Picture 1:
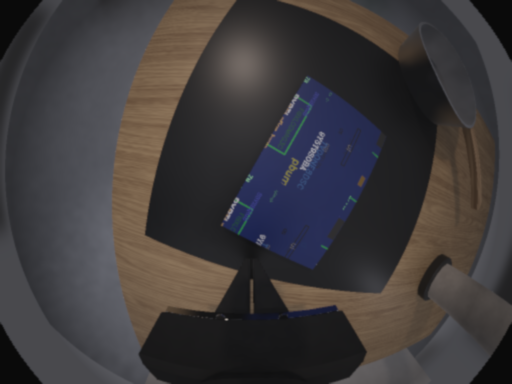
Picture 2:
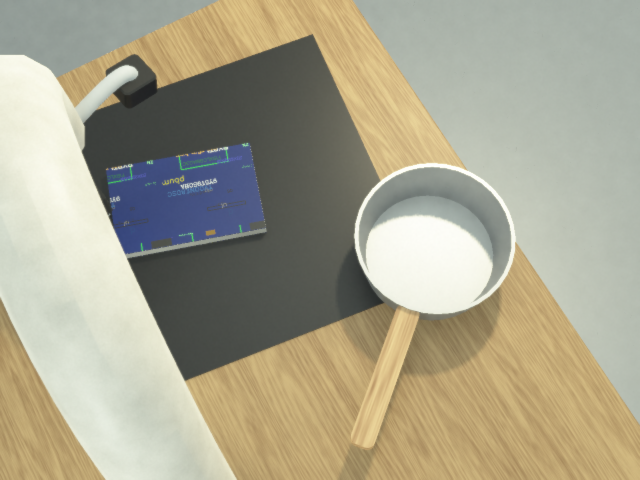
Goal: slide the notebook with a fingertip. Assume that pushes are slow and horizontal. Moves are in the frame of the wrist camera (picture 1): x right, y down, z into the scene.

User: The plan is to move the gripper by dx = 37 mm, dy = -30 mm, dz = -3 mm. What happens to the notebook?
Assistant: It slides, and turns counterclockwise by about 10° (seen from above).
